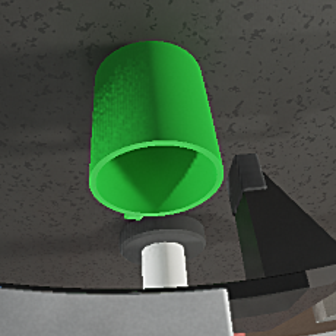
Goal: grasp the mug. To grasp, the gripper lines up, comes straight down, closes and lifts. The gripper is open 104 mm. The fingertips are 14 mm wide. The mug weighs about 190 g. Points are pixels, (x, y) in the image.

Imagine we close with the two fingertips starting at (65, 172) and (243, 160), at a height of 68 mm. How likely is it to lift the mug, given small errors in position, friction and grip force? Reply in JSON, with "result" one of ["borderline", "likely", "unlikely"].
{"result": "likely"}
